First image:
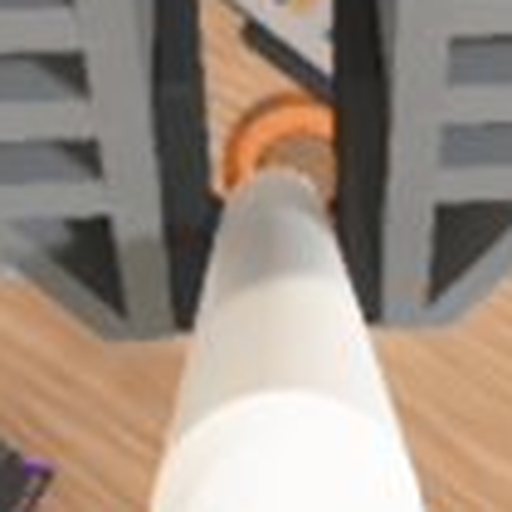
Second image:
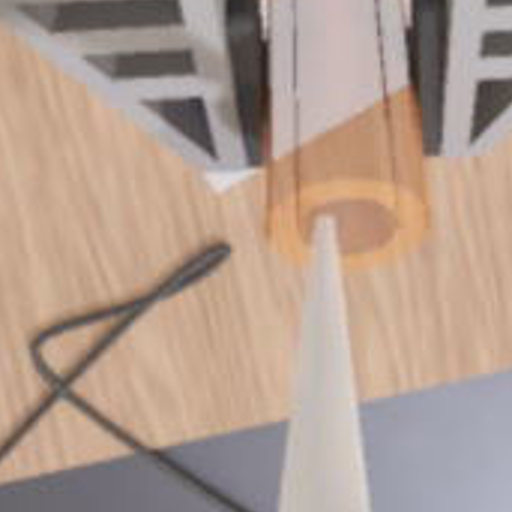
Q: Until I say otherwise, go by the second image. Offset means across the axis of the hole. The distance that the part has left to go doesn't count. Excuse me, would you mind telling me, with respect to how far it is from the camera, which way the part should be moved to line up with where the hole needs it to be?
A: Farther from the camera
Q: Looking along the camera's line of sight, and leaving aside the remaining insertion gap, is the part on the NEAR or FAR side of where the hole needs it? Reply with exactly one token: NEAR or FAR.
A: NEAR
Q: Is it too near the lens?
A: Yes
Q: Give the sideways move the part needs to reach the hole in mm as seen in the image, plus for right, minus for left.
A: +1.9 mm
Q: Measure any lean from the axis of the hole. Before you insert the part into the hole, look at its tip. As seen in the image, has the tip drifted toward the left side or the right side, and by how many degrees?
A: The right side, 2 degrees
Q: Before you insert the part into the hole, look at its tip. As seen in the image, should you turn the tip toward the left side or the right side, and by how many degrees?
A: The left side, 2 degrees
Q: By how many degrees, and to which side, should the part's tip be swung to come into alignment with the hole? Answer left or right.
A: 2 degrees, left
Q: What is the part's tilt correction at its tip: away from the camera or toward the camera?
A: The tip needs 3° away from the camera.
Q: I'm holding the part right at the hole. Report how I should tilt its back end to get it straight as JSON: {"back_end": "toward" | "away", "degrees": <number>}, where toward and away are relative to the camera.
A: {"back_end": "toward", "degrees": 3}
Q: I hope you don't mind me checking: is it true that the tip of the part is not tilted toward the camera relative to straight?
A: No
